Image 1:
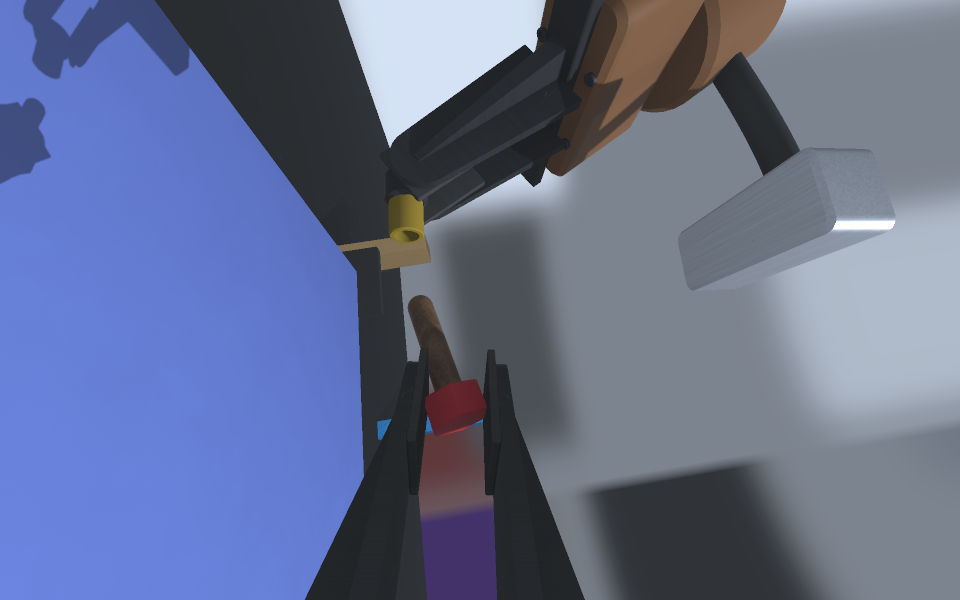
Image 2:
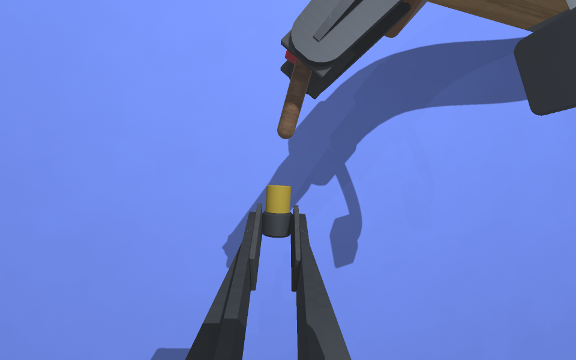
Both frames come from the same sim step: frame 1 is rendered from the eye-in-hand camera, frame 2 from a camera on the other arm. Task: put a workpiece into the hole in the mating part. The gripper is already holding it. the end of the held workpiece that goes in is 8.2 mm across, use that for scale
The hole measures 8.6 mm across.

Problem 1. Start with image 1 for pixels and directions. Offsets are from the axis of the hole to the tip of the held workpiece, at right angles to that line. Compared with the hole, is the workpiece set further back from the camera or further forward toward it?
Further forward
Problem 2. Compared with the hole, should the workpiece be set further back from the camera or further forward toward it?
Further back
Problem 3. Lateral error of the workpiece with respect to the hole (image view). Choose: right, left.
Right
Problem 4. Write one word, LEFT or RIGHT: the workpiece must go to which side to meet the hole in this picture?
LEFT
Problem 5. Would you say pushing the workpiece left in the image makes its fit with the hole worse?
No
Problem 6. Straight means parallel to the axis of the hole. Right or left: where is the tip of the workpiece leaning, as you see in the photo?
left
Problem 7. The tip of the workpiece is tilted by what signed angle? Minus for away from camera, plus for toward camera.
-14.7°
